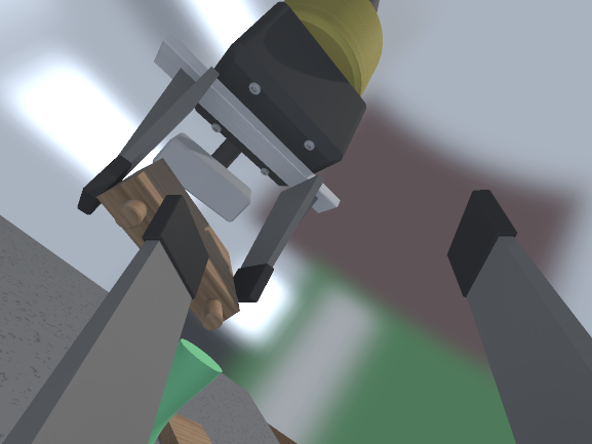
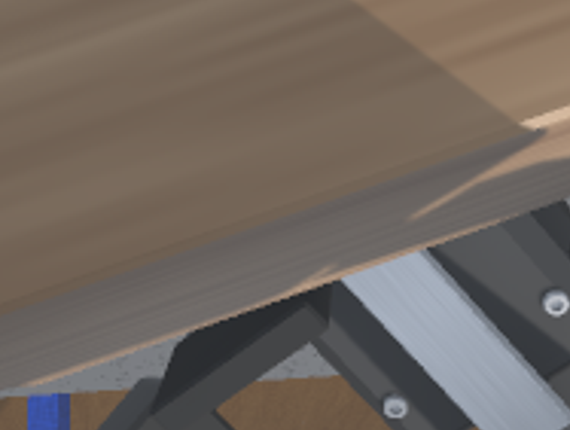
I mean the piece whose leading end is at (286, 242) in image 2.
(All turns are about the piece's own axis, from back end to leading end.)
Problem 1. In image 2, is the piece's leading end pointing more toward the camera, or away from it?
away

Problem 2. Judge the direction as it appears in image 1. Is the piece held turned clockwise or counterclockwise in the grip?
clockwise

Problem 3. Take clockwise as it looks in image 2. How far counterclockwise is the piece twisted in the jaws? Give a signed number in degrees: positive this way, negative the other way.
19

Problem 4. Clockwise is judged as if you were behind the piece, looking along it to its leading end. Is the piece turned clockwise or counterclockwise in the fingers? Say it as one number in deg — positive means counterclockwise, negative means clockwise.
19

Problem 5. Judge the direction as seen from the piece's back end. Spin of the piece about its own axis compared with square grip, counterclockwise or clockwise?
counterclockwise
